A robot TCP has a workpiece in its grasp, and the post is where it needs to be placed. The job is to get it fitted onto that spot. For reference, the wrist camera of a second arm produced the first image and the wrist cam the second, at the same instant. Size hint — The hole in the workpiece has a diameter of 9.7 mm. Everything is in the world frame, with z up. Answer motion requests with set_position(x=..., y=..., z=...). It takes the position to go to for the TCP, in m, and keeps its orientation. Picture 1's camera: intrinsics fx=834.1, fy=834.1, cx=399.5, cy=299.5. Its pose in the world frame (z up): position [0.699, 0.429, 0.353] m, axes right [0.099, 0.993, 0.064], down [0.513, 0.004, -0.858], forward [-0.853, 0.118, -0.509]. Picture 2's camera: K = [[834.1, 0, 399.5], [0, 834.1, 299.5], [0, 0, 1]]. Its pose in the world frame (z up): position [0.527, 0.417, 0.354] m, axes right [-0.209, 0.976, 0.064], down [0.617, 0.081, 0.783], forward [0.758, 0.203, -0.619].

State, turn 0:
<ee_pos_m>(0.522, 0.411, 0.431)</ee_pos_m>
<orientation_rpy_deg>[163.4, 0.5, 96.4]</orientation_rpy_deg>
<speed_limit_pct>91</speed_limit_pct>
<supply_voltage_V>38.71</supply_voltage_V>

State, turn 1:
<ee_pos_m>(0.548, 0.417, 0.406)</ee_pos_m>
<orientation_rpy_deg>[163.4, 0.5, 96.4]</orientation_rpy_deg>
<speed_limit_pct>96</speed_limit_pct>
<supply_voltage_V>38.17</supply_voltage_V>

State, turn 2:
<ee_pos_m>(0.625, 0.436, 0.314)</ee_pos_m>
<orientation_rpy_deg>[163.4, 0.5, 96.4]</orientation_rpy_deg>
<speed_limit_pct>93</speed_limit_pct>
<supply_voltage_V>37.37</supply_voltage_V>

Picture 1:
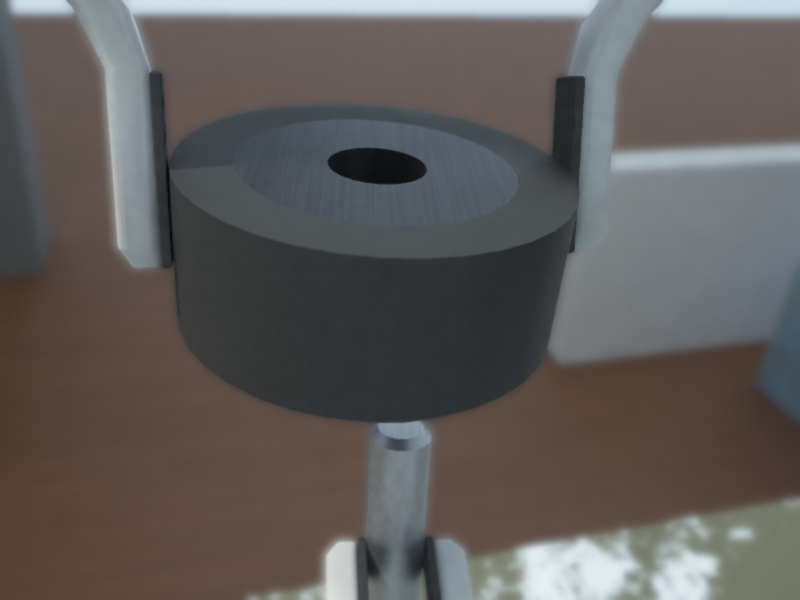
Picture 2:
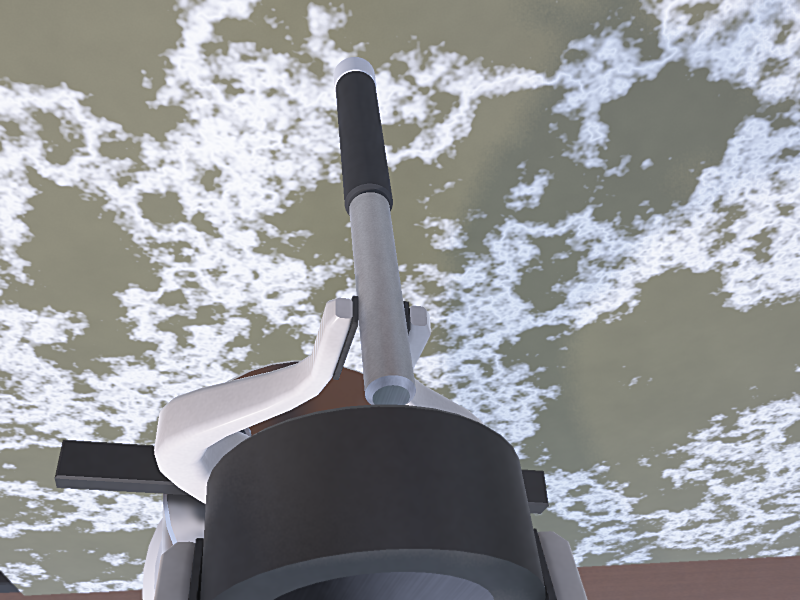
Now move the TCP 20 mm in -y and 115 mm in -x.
set_position(x=0.510, y=0.416, z=0.314)

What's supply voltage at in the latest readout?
37.37 V

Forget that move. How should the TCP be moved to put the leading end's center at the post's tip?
set_position(x=0.627, y=0.441, z=0.300)
